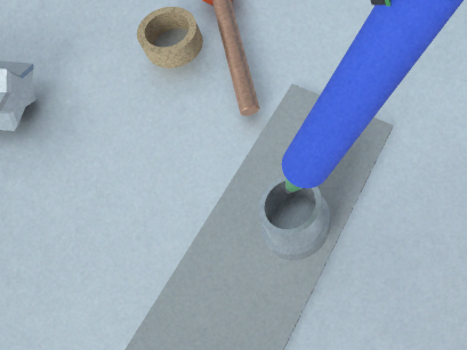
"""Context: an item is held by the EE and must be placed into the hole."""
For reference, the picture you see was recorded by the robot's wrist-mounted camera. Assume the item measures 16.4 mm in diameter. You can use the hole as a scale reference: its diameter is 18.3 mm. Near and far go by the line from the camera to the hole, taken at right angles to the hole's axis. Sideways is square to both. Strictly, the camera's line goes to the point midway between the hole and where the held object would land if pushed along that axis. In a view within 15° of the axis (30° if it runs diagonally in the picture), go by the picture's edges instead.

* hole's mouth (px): (290, 203)
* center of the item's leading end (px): (288, 191)
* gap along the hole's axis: 10 mm
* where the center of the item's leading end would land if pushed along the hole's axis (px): (291, 199)
